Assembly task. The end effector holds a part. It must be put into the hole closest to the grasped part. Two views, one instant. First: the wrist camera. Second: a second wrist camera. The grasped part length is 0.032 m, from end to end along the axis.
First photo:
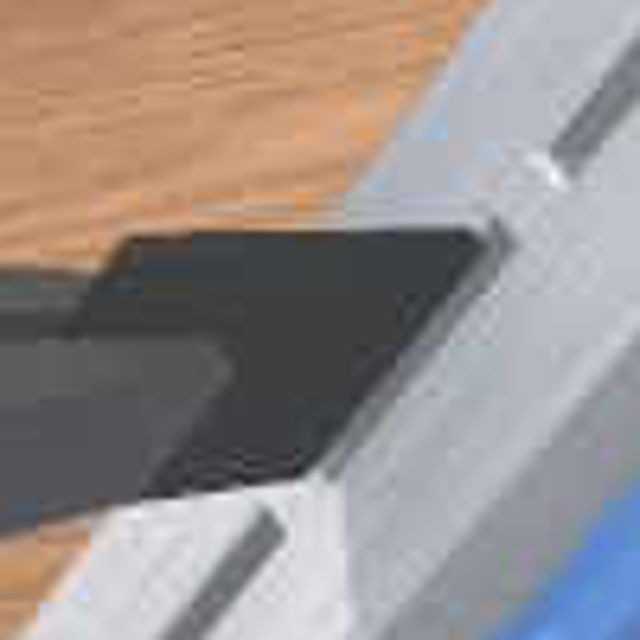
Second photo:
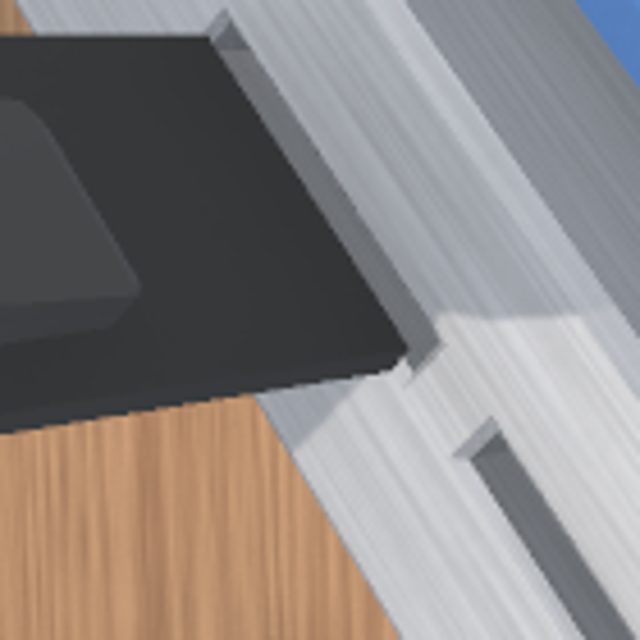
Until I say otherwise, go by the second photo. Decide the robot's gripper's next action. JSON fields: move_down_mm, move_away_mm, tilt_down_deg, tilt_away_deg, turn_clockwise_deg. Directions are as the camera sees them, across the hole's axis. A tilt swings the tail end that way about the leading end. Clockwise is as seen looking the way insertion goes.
{"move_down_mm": -0.2, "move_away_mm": 0.2, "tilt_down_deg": 0, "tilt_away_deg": 0, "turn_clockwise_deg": 0}
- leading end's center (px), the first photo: (386, 357)
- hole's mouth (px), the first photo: (402, 353)
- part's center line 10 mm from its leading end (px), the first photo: (288, 365)
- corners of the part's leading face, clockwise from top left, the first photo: (471, 227), (489, 249), (306, 479), (291, 457)
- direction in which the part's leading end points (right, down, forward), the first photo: [0.67, 0.00, 0.75]
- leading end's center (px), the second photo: (297, 197)
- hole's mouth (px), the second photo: (311, 191)
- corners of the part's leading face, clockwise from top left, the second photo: (208, 33), (413, 349), (391, 371), (190, 55)
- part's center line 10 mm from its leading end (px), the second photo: (180, 206)
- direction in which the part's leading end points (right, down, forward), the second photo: [0.67, 0.00, 0.75]
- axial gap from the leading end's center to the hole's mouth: 1.5 mm
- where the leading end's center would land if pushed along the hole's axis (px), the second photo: (314, 195)
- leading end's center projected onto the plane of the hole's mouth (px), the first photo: (400, 356)
